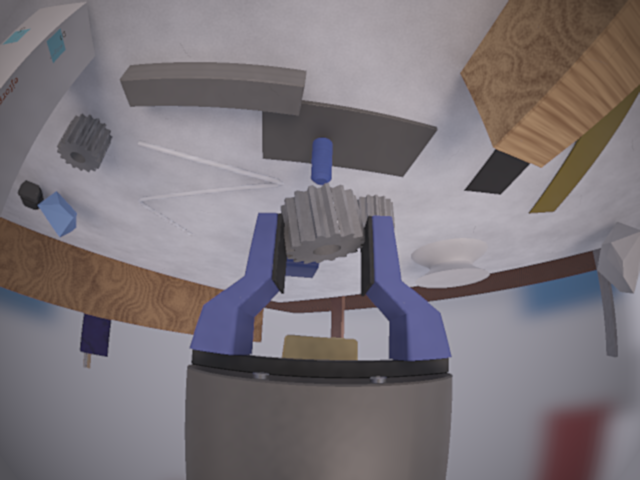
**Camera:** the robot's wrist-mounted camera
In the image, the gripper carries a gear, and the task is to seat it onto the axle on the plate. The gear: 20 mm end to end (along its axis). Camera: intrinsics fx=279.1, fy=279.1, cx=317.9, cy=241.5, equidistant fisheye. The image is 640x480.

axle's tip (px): (321, 181)
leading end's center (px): (318, 204)
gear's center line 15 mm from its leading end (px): (324, 238)
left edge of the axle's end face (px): (314, 181)
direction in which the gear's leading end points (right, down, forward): [-0.16, -0.92, 0.35]
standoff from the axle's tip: 17.1 mm
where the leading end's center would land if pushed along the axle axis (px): (319, 170)
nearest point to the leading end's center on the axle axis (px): (319, 214)

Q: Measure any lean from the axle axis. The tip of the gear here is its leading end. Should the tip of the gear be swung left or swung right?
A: It should be swung right.

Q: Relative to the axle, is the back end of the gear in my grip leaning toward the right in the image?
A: Yes

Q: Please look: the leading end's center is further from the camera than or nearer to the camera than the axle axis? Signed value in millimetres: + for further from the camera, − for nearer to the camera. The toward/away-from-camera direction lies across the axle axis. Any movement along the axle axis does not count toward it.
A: -8.8

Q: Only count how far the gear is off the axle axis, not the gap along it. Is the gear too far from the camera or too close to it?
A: Too close to the camera, by 8.8 mm.

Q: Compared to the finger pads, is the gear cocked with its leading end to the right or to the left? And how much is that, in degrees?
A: left, 11°

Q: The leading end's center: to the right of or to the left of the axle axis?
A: left

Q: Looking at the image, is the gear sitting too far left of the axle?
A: Yes
